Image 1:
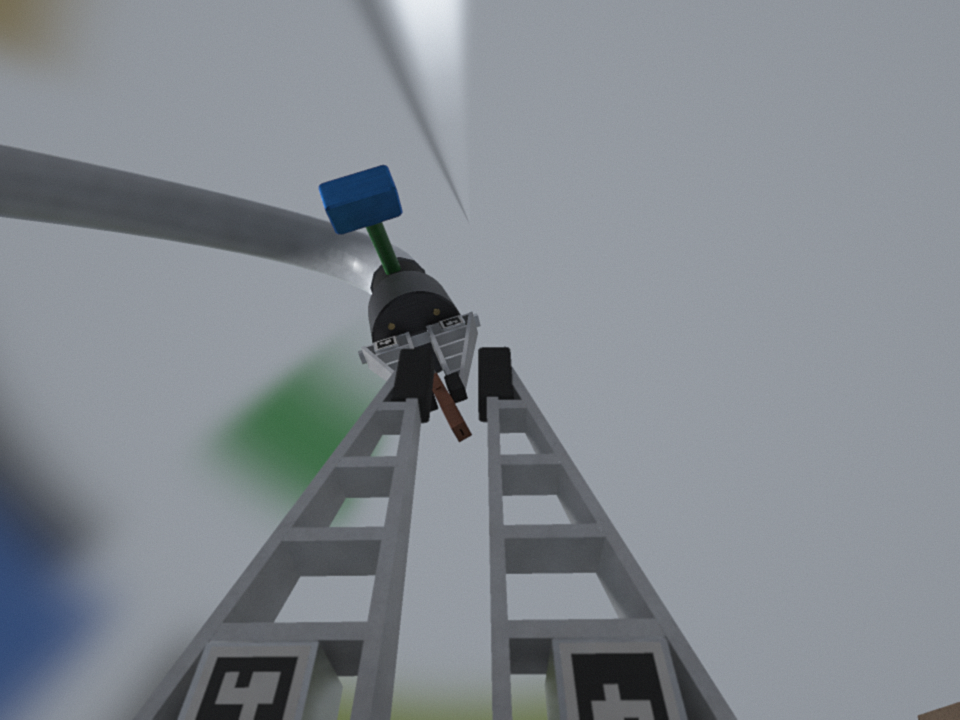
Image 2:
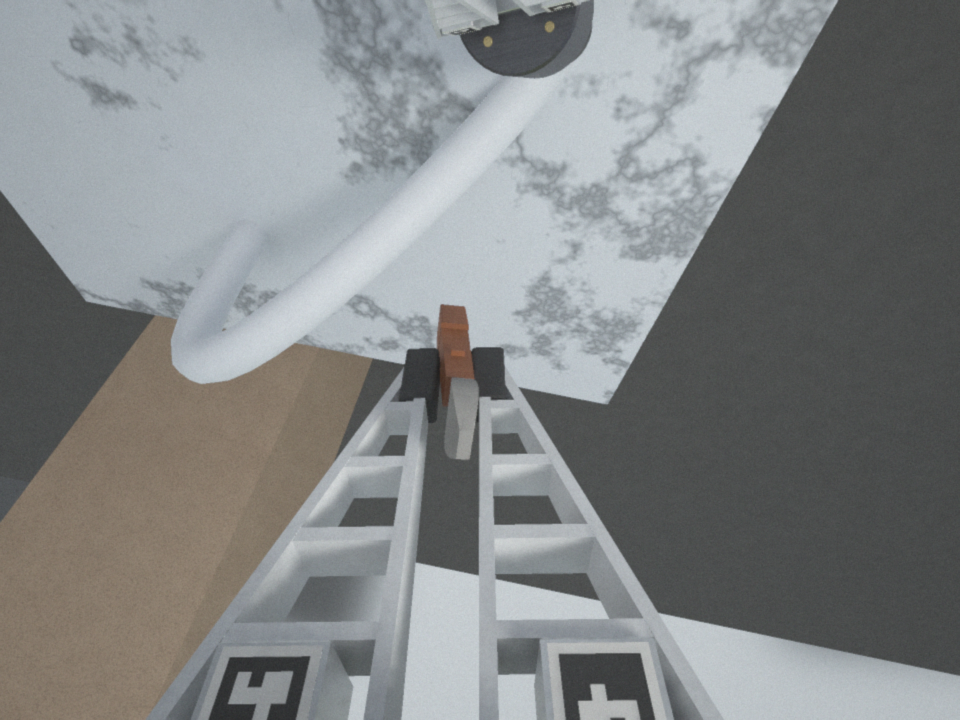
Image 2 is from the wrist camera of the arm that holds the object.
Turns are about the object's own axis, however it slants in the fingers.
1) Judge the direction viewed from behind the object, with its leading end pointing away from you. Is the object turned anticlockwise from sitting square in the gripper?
no

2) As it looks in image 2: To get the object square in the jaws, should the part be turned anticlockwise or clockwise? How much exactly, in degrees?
anticlockwise, 8.9 degrees
